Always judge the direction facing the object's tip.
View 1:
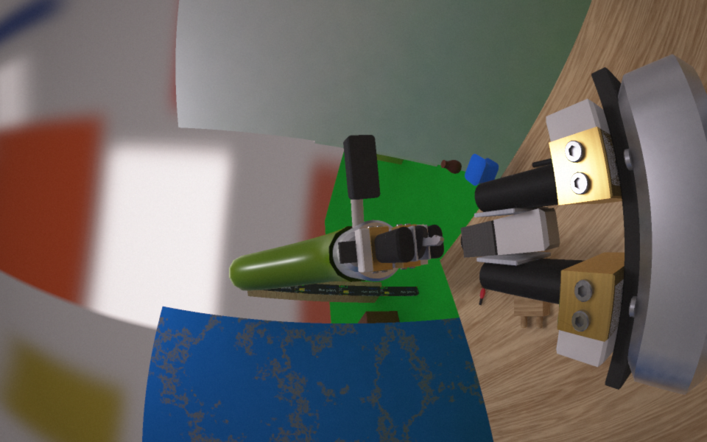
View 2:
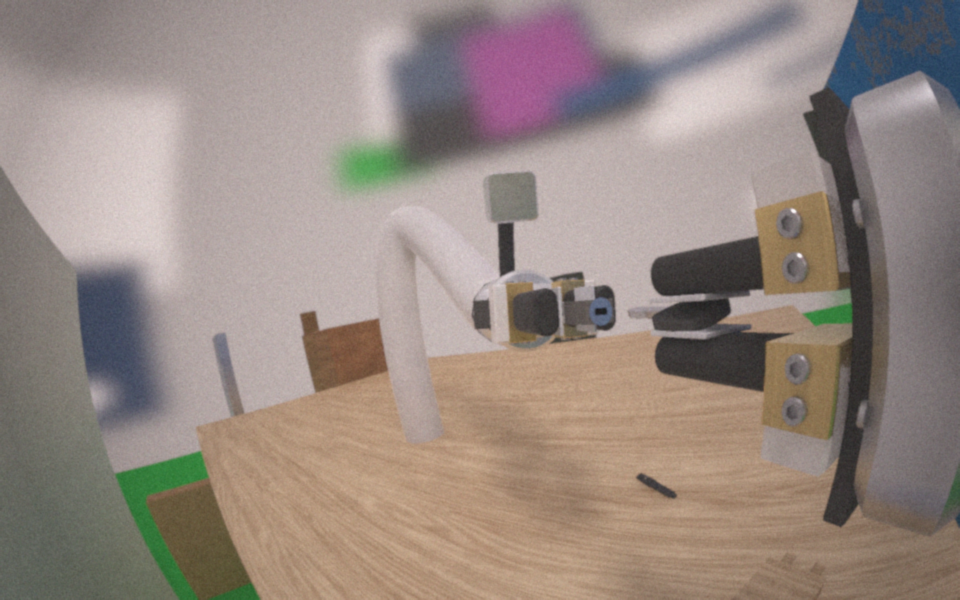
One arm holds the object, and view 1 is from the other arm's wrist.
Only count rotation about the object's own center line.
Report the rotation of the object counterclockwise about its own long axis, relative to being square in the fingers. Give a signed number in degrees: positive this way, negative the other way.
-16
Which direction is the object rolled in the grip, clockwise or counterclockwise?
clockwise
